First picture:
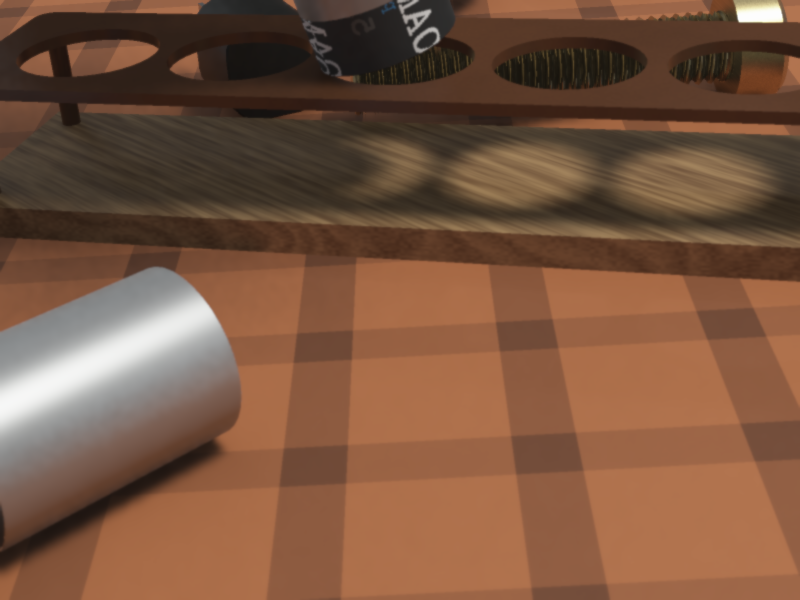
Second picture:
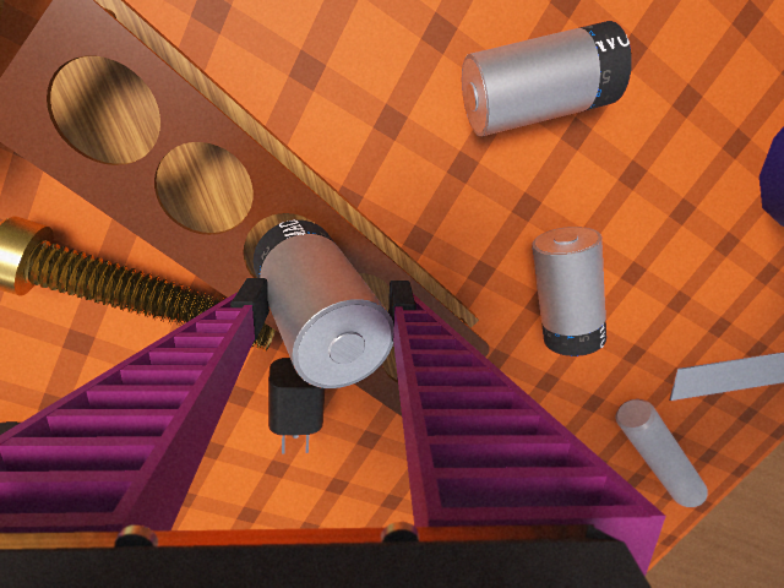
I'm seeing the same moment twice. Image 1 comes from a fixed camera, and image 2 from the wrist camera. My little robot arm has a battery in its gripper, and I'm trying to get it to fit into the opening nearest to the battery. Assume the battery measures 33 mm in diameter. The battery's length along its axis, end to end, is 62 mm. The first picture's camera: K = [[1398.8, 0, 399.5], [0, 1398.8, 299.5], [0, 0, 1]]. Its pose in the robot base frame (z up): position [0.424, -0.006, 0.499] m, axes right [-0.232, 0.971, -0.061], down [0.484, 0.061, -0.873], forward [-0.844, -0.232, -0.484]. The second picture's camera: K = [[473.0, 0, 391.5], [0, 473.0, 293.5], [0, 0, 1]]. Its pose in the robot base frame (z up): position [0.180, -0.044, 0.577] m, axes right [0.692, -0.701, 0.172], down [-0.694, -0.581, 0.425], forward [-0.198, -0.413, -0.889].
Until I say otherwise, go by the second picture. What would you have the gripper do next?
Swing the battery's tail end 15 deg to the left and 5 deg toward the viewer, pivoting on its tip. Shift the battery 2.9 mm to the left. Then push it straight in.
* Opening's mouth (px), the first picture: (399, 58)
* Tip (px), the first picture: (387, 42)
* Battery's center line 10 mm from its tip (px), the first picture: (372, 3)
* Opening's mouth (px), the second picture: (287, 254)
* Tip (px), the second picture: (294, 257)
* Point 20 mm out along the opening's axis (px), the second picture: (286, 273)
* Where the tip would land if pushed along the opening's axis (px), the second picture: (295, 254)
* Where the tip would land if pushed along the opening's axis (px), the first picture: (389, 61)

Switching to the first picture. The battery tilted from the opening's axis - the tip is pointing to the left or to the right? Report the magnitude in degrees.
Right, 16 deg

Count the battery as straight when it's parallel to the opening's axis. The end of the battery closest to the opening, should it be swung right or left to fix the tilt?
It should be swung left.
